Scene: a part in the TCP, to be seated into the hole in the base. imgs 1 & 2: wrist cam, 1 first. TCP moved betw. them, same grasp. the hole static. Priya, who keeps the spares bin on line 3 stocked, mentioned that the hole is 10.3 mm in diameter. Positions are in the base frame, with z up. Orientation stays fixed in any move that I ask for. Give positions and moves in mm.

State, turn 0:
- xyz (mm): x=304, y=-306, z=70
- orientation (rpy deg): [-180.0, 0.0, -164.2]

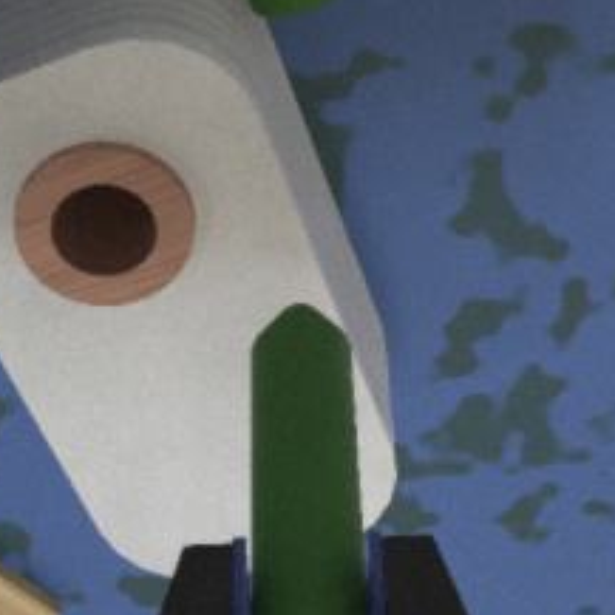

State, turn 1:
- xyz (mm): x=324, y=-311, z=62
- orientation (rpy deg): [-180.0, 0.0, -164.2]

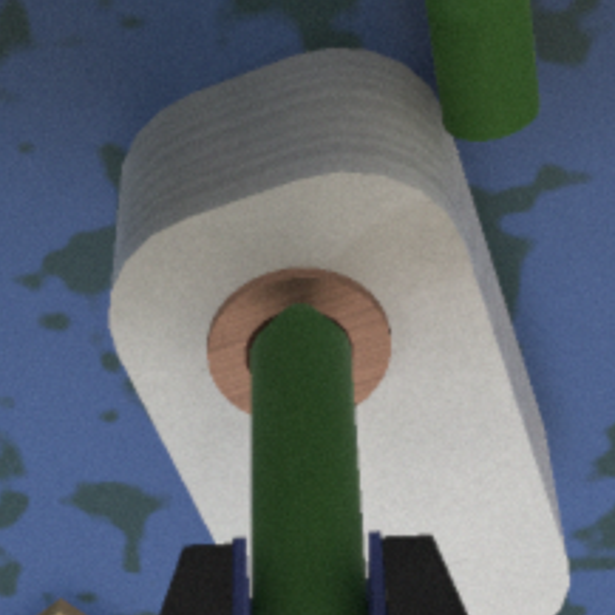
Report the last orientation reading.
[-180.0, 0.0, -164.2]
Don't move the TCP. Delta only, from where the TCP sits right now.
x=0, y=0, z=0
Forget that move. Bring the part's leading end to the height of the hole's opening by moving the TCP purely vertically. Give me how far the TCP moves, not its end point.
x=0, y=0, z=-2
